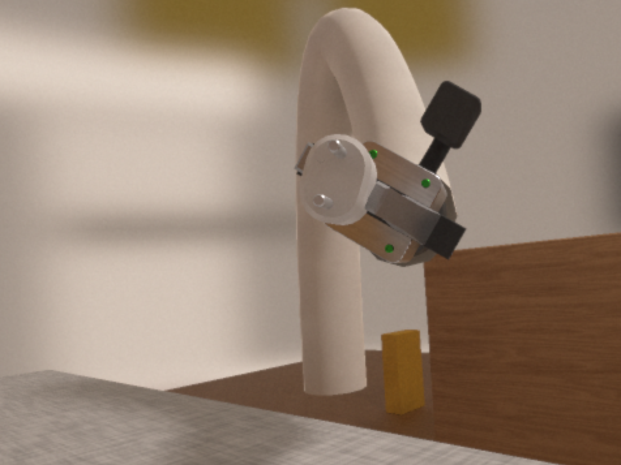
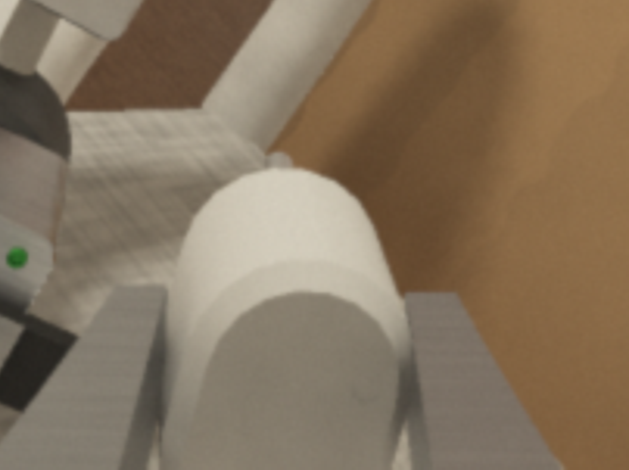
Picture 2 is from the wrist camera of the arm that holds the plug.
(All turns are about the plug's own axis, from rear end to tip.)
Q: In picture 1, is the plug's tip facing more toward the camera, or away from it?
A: toward
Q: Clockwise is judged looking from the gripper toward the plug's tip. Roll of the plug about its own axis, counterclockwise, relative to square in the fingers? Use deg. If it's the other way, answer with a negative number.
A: -14
